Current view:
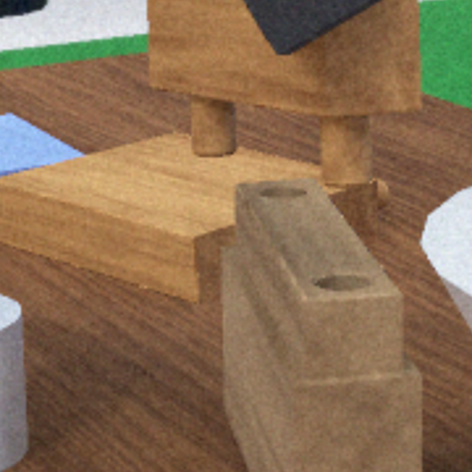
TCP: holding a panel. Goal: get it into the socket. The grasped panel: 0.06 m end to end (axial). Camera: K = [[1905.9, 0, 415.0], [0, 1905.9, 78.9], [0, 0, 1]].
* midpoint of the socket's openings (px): [310, 232]
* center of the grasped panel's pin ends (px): [276, 169]
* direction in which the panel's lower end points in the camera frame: [0.03, 1.00, 0.08]
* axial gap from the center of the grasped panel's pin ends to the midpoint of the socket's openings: 9 mm
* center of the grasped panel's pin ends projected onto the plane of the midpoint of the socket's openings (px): [277, 234]
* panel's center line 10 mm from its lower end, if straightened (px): [275, 97]
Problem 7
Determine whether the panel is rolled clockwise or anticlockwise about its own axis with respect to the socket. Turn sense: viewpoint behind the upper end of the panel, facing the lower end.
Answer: anticlockwise
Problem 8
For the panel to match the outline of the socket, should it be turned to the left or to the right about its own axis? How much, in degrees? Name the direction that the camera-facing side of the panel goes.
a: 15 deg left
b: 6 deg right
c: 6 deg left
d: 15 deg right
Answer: a
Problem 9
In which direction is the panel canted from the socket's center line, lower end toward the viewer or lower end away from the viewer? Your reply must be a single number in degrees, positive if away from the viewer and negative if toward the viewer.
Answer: -8
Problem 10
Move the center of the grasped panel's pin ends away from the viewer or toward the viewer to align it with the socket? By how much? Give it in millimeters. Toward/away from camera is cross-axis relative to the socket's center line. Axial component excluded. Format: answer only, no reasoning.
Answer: 1 mm away
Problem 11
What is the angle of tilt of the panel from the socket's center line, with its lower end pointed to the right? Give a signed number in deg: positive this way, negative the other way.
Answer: 1
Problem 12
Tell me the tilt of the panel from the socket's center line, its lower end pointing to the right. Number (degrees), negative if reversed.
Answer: 1
